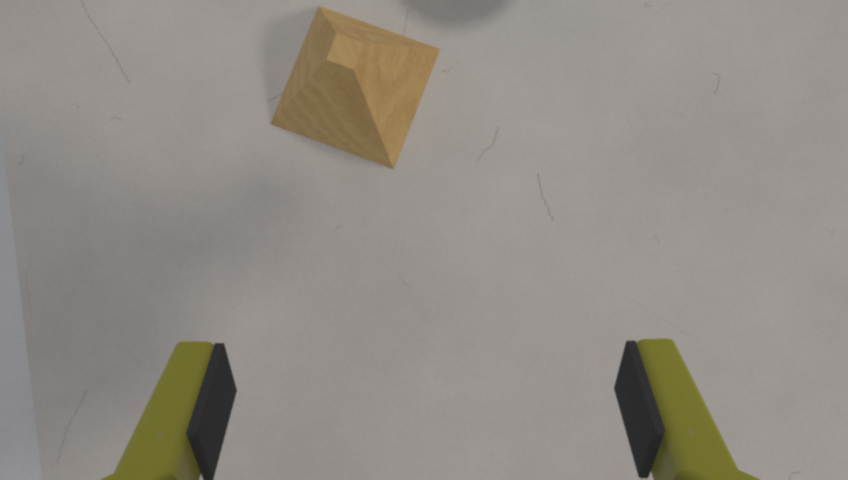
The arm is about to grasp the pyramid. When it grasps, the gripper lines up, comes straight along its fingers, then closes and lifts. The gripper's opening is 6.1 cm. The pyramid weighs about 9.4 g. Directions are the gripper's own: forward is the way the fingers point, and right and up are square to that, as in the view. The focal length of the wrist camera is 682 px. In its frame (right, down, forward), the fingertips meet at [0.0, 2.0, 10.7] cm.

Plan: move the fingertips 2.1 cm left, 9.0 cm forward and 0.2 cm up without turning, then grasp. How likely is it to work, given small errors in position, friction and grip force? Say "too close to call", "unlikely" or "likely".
unlikely
